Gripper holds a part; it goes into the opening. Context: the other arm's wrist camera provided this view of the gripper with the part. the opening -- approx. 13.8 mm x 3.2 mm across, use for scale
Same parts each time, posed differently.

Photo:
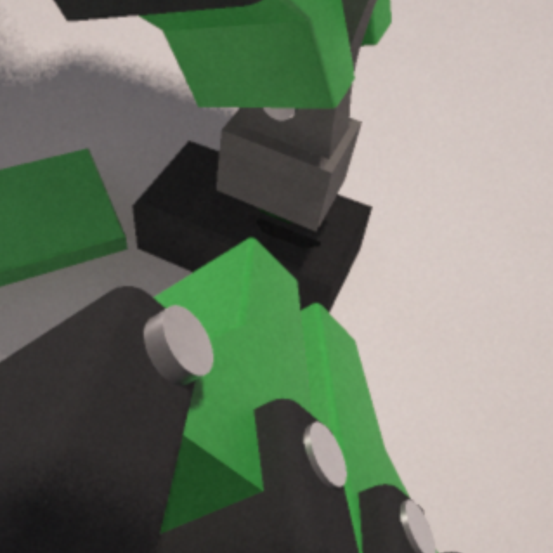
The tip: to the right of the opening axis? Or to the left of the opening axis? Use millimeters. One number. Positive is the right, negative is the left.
-2.5

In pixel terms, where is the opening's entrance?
(286, 235)

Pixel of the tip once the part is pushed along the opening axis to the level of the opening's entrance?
(274, 229)

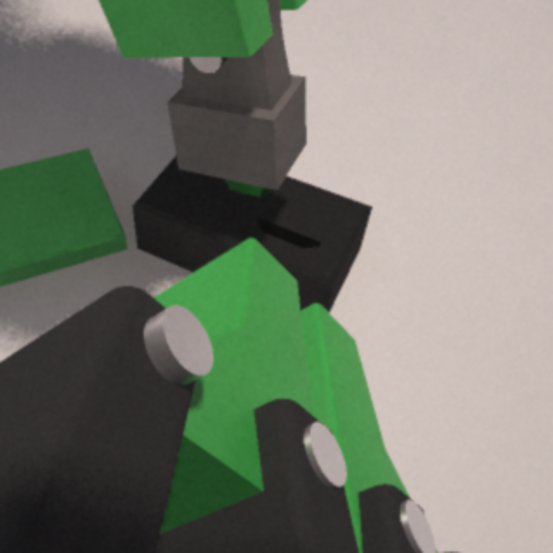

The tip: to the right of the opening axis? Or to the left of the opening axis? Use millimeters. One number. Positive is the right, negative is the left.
-8.7

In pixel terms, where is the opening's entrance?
(286, 235)

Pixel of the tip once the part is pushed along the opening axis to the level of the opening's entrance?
(244, 215)

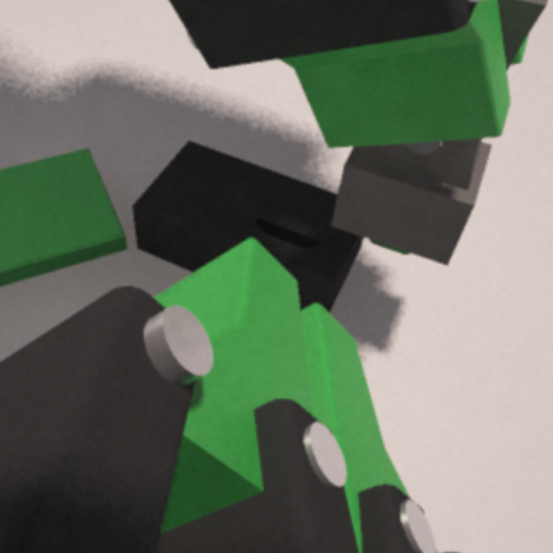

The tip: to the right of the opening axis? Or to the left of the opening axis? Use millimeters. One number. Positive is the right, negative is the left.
19.0

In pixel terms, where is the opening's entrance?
(286, 235)

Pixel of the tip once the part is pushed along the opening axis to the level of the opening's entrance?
(381, 270)

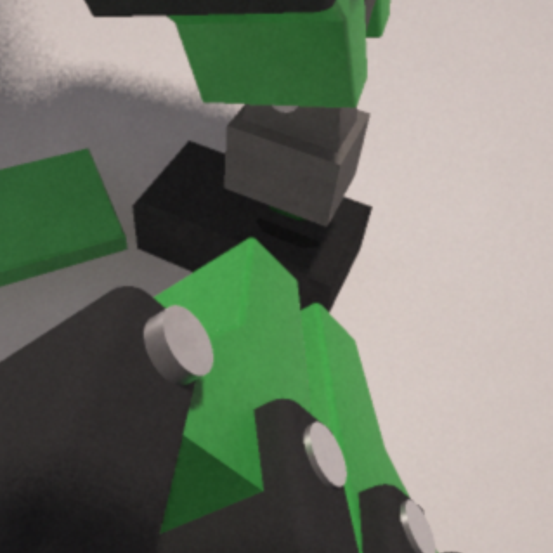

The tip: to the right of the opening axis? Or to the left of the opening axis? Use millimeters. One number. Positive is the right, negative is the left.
-0.6

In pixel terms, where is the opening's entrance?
(286, 235)

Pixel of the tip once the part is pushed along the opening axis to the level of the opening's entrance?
(283, 234)

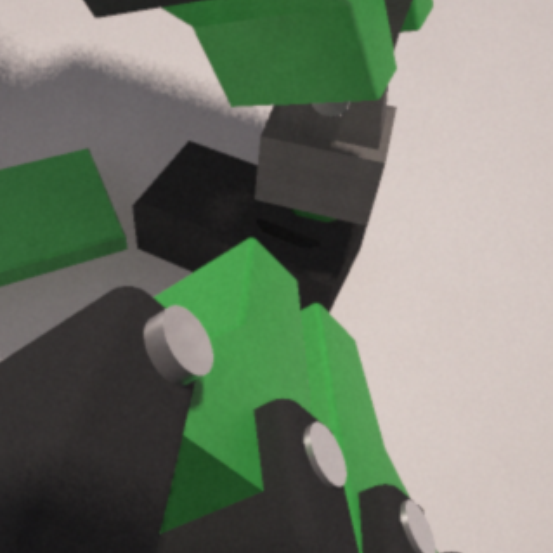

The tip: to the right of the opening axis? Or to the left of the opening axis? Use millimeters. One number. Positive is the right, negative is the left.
4.3

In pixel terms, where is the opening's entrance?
(286, 235)

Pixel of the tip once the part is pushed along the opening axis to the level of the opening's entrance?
(307, 241)

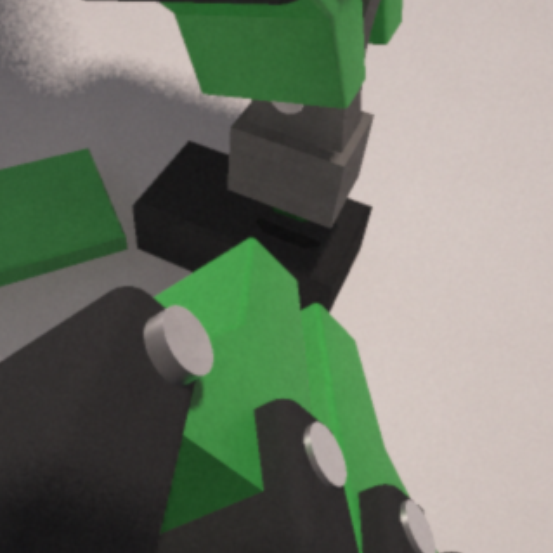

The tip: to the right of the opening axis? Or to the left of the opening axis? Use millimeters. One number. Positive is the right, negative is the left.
0.0

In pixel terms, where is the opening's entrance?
(286, 235)

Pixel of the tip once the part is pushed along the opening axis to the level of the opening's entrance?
(286, 235)

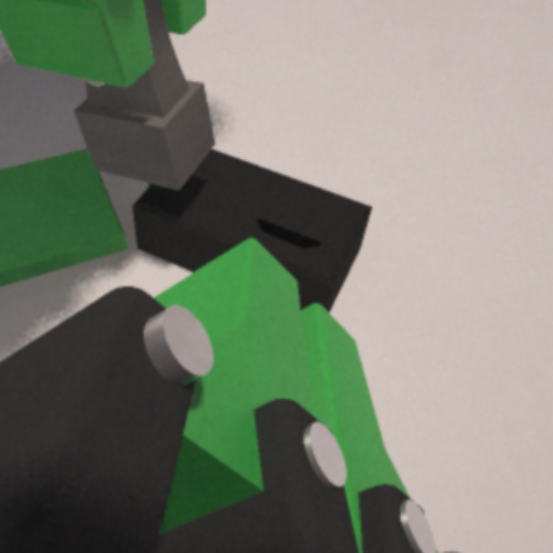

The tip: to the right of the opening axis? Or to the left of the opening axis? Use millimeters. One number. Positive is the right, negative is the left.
-24.9

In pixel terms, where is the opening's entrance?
(286, 235)

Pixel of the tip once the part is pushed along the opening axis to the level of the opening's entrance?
(164, 192)

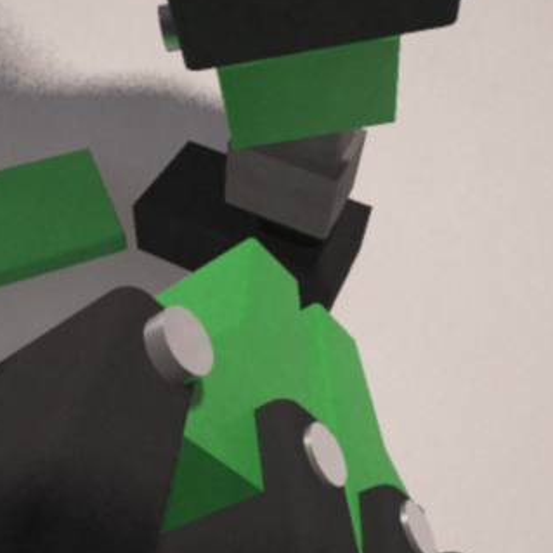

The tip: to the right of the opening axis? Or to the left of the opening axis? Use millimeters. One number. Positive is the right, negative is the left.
-0.5

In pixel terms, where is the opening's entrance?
(286, 235)

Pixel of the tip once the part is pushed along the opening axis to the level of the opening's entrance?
(284, 233)
